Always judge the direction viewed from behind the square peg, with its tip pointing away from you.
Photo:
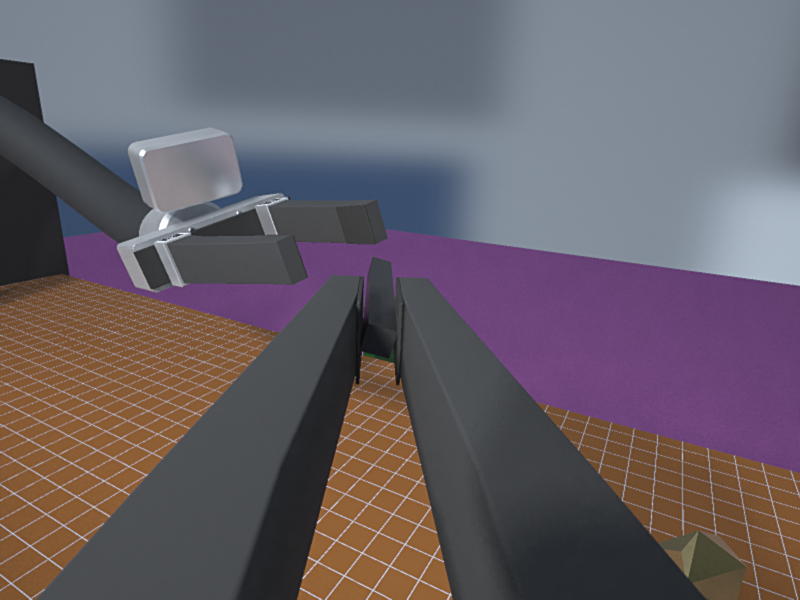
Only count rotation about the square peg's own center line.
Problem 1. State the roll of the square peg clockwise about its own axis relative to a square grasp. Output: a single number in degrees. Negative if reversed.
15

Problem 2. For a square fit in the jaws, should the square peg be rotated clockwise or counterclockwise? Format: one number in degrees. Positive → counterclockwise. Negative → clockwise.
15
